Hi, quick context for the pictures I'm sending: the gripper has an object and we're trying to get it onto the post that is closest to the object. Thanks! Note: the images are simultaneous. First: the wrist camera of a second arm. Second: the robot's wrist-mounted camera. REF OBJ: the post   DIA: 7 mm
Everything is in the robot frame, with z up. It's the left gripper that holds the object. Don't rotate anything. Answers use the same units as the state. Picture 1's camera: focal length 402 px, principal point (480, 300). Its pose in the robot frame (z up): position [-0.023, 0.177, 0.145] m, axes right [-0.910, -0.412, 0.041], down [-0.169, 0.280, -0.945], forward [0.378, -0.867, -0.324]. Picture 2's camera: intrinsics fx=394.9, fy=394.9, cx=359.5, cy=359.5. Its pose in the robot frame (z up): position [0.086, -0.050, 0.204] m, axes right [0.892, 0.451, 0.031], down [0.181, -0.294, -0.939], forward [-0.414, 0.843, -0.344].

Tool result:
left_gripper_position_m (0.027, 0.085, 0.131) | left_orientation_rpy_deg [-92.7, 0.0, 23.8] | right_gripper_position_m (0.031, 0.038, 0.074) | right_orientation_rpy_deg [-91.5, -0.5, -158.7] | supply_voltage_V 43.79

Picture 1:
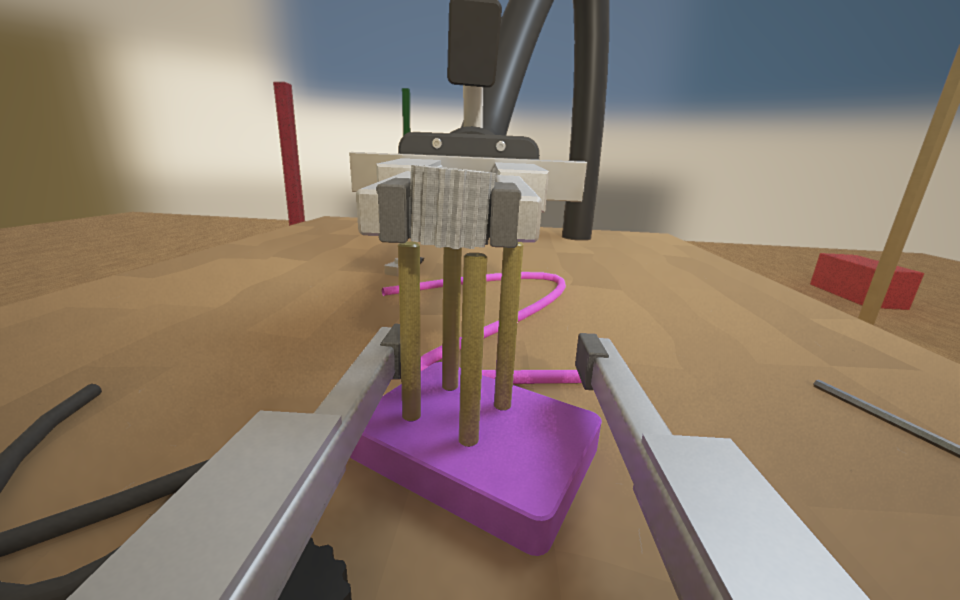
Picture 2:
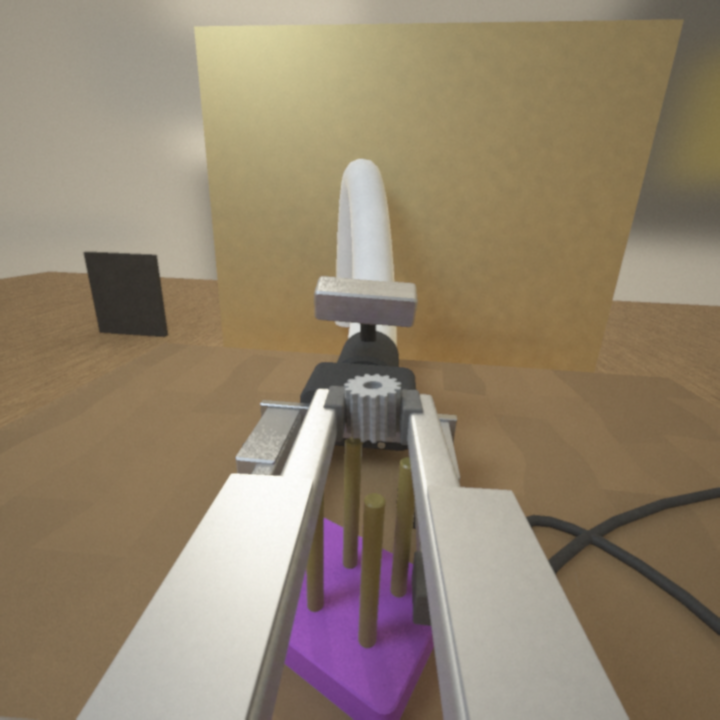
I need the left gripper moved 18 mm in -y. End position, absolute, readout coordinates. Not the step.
(0.027, 0.067, 0.131)
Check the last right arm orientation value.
[-91.5, -0.5, -158.7]
